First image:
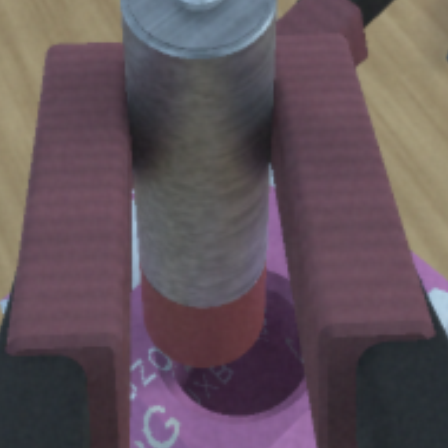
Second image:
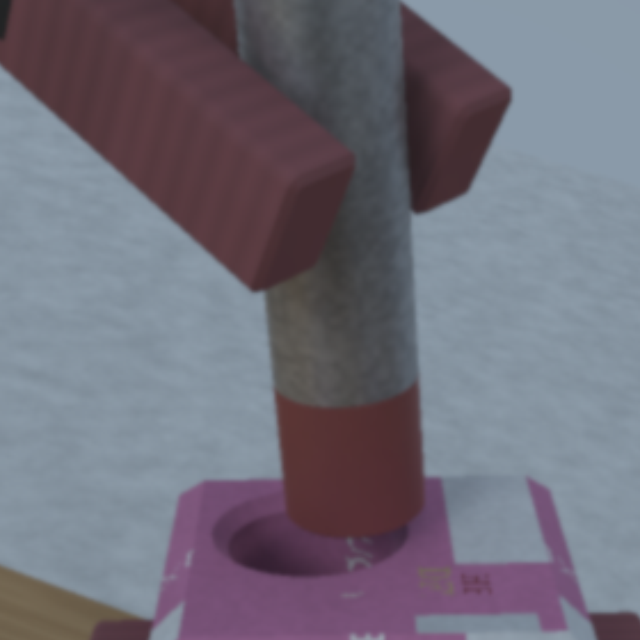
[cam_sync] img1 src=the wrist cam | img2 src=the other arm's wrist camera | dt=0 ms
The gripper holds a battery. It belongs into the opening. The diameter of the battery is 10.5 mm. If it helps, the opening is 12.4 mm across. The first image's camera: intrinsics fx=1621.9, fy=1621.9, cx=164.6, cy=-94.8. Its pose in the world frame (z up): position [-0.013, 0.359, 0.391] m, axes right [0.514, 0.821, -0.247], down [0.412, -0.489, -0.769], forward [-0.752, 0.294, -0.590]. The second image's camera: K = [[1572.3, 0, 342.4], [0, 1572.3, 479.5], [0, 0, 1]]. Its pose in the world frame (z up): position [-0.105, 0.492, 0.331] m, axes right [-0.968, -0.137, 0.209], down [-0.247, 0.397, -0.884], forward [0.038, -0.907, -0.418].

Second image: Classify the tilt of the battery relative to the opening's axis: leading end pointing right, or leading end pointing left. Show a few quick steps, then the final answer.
Leading end at [355, 506]
30 mm back along its center line: [325, 108]
If it were straight, that would be at [351, 100]
The difference has a component of 26.5 px left
At about 15.1 px/mm, that's 26.5 / 15.1 = 1.8 mm
Its back end leans asin(1.8 / 30) = 3° that way, so its leading end points right
So: right

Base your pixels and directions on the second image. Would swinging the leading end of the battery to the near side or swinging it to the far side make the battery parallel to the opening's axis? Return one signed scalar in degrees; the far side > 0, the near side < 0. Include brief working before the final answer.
If it were straight, the battery would be seen about 65° from end-on
It's seen about 61° from end-on
Its back end leans 65 - 61 = 4° to the near side, so its leading end points to the far side
So: -4

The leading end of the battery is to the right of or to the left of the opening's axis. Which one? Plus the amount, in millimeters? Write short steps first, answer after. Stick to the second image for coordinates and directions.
Leading end at [355, 506], opening at [310, 530]
Gap along the axis ≈ 1.6 mm
Pushed straight in, it lands at [355, 525]
Its miss has a component of 45.9 px right
Scale that way ≈ 13.35 px/mm
Offset = 45.9 / 13.35 = 3.4 mm
So: 3.4 mm right
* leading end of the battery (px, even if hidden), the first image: [203, 313]
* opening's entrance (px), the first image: [238, 342]
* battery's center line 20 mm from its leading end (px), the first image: [201, 187]
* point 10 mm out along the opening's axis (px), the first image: [228, 284]
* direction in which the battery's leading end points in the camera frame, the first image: [0.03, 0.67, 0.74]
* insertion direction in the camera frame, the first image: [0.11, 0.67, 0.74]
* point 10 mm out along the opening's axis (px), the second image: [307, 406]
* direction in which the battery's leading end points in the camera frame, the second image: [0.07, 0.88, 0.47]
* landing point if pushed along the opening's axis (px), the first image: [205, 322]

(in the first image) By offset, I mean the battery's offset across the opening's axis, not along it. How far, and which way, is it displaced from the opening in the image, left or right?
2.5 mm left
